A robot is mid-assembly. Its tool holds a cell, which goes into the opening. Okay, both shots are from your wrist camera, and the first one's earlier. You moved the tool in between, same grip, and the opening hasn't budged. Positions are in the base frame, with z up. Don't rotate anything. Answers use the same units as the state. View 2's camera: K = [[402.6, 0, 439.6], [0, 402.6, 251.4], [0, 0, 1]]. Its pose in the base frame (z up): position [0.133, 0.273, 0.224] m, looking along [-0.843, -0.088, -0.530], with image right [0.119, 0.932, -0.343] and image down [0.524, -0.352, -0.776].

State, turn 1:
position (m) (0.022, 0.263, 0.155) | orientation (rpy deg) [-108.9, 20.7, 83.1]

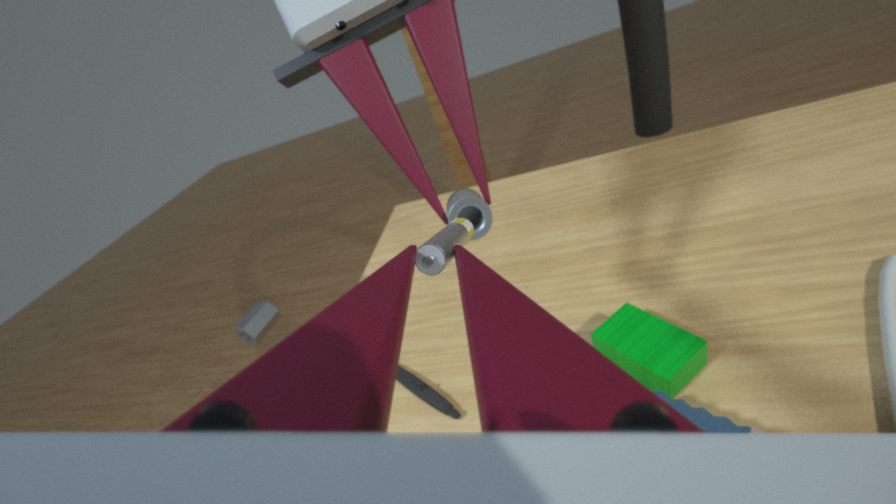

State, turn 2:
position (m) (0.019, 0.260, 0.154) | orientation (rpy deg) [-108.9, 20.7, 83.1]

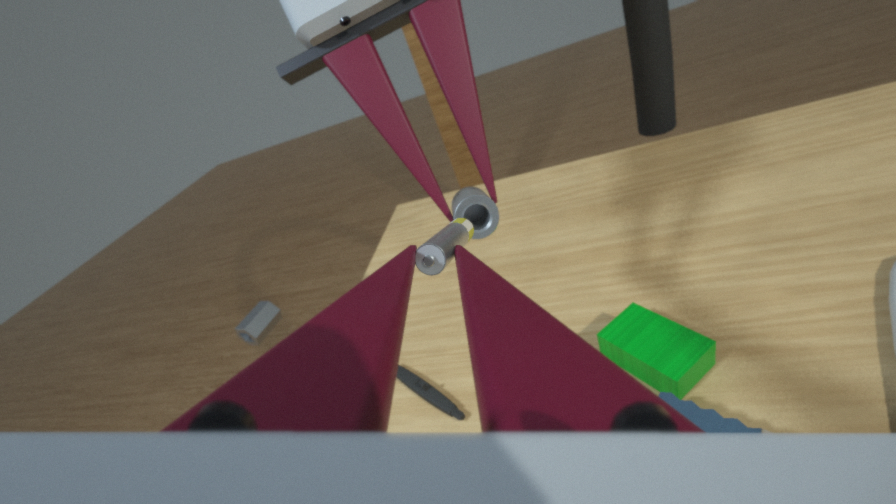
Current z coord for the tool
0.154 m
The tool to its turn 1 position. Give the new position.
(0.022, 0.263, 0.155)
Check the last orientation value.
[-108.9, 20.7, 83.1]
